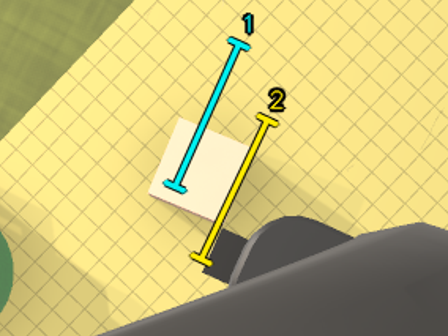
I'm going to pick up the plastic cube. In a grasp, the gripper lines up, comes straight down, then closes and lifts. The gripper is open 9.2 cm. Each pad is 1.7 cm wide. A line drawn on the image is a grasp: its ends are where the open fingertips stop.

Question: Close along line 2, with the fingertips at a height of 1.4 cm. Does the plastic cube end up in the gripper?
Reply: Yes
